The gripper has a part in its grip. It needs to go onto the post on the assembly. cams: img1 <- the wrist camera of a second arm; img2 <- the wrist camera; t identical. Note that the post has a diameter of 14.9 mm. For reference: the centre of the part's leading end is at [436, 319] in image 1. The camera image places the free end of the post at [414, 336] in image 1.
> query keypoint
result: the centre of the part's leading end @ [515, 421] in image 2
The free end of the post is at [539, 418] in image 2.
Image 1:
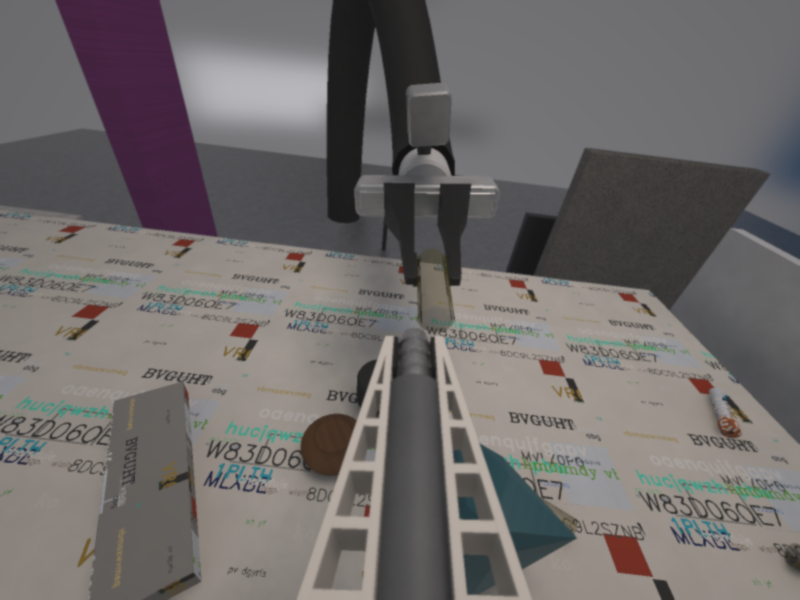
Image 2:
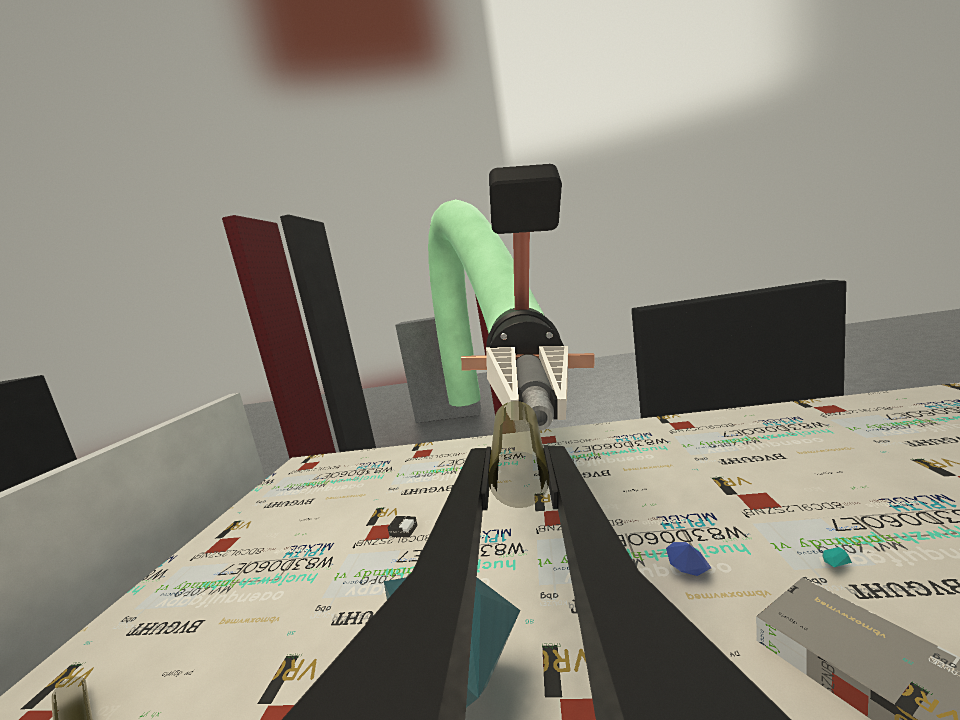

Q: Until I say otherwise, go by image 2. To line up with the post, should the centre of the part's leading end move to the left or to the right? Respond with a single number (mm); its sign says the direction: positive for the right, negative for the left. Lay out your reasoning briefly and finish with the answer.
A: Leading end at [515, 421], post at [539, 418]
Gap along the axis ≈ 9.8 mm
Pushed straight on, it lands at [515, 414]
Its miss has a component of 23.1 px to the left
Scale that way ≈ 2.24 px/mm
Offset = 23.1 / 2.24 = 10.3 mm
=> 10.3
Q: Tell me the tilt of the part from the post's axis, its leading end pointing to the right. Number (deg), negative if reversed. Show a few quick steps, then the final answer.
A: Leading end at [515, 421]
50 mm back along its center line: [518, 475]
If it were straight, that would be at [518, 475]
The difference has a component of 0.0 px to the left
At about 3.31 px/mm, that's 0.0 / 3.31 = 0.0 mm
Its back end leans asin(0.0 / 50) = 0° that way
=> 0
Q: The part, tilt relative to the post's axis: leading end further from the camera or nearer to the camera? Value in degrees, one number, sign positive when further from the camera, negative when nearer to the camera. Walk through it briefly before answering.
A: If it were straight, the part would be seen about 19° from end-on
It's seen about 19° from end-on
Its back end leans 19 - 19 = 0°
=> 0
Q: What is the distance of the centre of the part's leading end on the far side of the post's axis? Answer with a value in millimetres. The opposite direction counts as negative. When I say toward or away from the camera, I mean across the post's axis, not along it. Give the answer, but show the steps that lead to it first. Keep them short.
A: Image 2: leading end at [515, 421], post at [539, 418]
Image 1: leading end at [436, 319], post at [414, 336]
Let g be the gap along the axis, d the offset away from image 2's camera, and s the offset to the right in image 2
s ≈ -10.3 mm
In image 2 it looks -0.8 mm out along the axis: 0.32 g + 0.94 d + 0.08 s = -0.8
In image 1 it looks 8.4 mm out along the axis: 0.7 g - 0.71 d + 0.09 s = 8.4
Solving: g = 9.9 mm, d = -3.4 mm
=> -3.4
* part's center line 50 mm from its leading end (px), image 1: [431, 264]
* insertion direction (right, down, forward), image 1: [-0.03, 0.62, -0.79]
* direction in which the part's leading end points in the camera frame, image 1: [-0.03, 0.62, -0.79]
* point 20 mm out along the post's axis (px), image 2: [543, 434]
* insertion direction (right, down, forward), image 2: [0.07, -0.18, 0.98]
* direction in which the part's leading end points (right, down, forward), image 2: [0.07, -0.18, 0.98]
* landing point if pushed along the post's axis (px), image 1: [437, 333]
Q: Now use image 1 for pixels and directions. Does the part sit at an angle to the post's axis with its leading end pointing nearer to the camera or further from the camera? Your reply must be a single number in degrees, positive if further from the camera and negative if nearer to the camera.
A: 0
